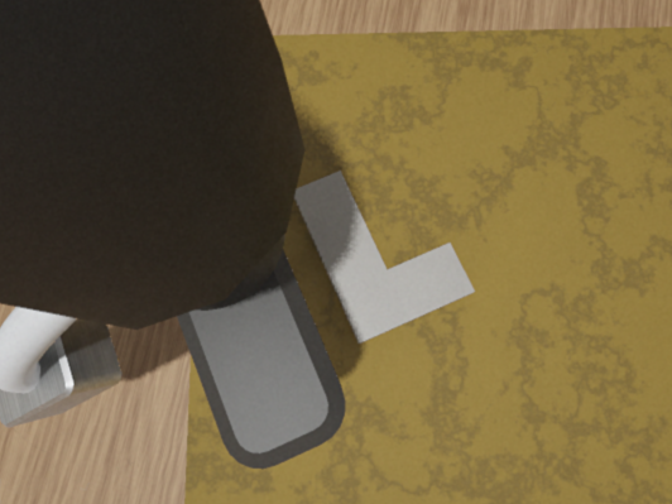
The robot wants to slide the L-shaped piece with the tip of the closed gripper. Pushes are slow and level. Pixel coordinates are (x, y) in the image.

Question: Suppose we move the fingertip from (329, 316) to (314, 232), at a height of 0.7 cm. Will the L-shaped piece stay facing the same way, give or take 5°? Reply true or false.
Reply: false
